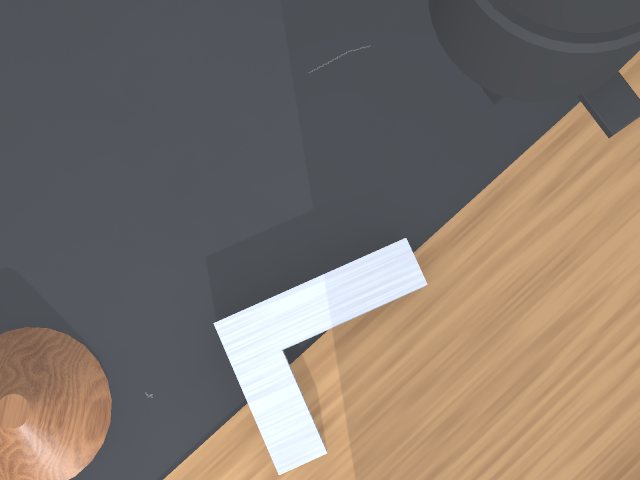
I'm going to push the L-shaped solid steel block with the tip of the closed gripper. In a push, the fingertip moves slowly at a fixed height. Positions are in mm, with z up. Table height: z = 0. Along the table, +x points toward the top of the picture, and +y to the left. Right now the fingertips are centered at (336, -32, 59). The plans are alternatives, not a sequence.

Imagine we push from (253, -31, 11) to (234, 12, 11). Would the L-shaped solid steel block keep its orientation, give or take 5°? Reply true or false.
true

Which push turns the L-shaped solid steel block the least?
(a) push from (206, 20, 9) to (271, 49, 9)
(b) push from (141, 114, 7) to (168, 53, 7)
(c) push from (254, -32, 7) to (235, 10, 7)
(c)
